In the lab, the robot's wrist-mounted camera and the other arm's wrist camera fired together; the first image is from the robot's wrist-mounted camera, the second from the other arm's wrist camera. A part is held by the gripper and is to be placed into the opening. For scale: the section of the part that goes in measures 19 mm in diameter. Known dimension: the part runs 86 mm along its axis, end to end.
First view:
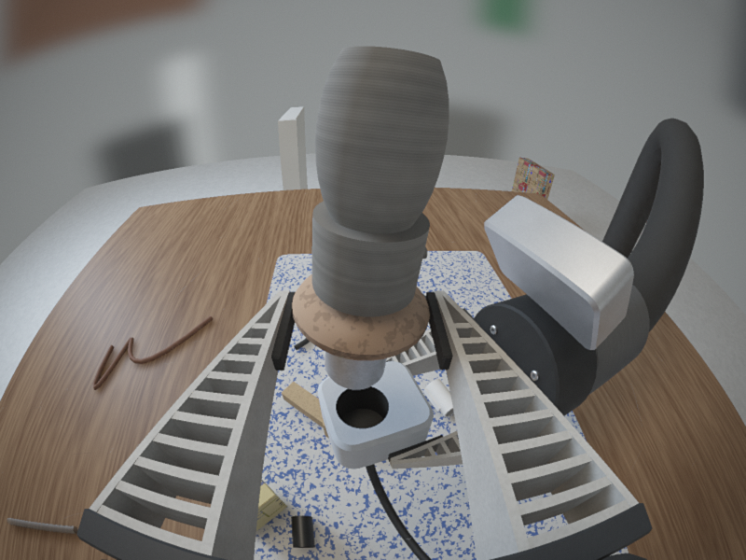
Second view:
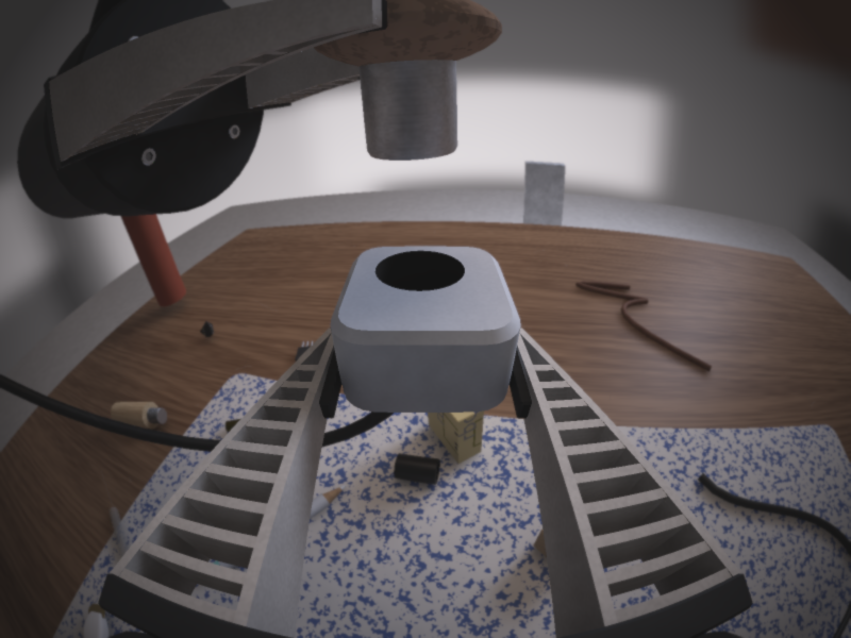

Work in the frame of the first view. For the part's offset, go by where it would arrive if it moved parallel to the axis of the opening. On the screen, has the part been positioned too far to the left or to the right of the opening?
It has been positioned too far to the left.
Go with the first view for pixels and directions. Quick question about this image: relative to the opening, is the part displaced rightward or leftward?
It's displaced leftward.
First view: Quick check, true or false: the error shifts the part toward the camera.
True
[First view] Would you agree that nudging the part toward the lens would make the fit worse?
Yes
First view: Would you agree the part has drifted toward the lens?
Yes
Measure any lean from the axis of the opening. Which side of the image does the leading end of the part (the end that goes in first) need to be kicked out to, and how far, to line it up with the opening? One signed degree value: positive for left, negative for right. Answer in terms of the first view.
-5.1°
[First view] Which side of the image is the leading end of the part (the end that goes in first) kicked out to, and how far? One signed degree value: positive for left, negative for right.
5.1°
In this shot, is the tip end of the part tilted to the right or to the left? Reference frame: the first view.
It's tilted to the left.
